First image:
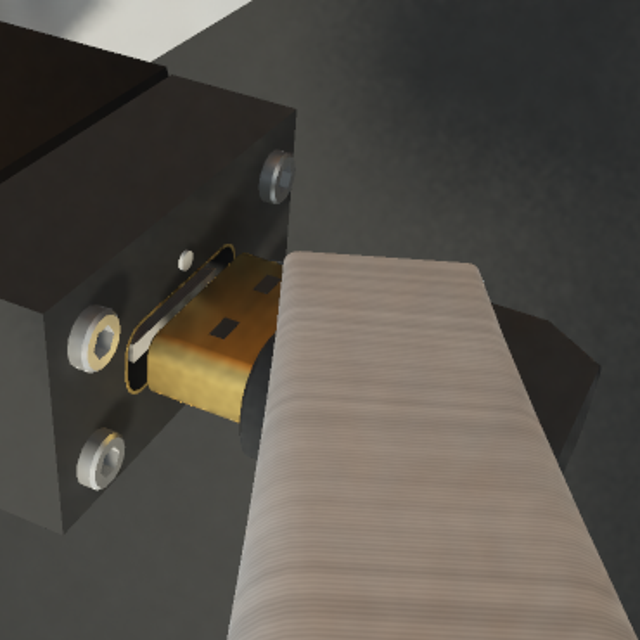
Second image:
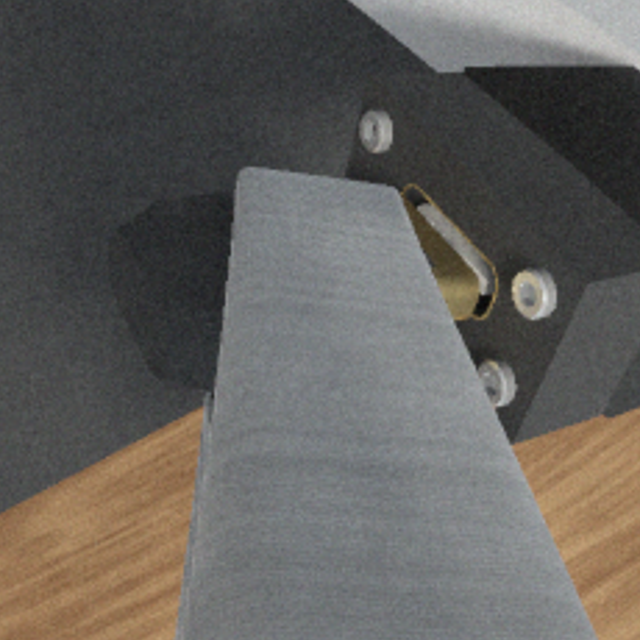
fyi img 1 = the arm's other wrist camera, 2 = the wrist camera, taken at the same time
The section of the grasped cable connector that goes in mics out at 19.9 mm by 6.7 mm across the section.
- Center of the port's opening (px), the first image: (183, 315)
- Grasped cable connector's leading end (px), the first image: (199, 318)
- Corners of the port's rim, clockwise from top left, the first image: (126, 337), (234, 238), (232, 297), (128, 400)
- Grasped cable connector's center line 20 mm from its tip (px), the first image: (385, 382)
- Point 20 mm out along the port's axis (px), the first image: (368, 379)
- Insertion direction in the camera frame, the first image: [-0.90, -0.32, 0.28]
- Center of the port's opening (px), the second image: (444, 249)
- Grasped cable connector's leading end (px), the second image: (432, 253)
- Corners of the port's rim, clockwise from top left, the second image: (408, 179), (501, 276), (482, 325), (394, 225)
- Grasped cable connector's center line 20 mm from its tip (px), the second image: (287, 277)
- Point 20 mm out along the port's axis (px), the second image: (301, 272)
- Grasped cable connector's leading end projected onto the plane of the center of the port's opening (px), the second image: (443, 251)
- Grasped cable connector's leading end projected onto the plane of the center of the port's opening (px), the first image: (183, 313)
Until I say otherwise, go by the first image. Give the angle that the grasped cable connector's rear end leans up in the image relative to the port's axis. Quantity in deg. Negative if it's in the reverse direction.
0.0
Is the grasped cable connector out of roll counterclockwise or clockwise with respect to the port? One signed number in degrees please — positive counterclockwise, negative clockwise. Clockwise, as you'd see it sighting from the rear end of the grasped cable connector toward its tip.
0.0
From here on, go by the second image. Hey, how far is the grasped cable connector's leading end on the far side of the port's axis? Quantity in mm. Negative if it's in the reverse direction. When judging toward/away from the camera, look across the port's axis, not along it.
0.2
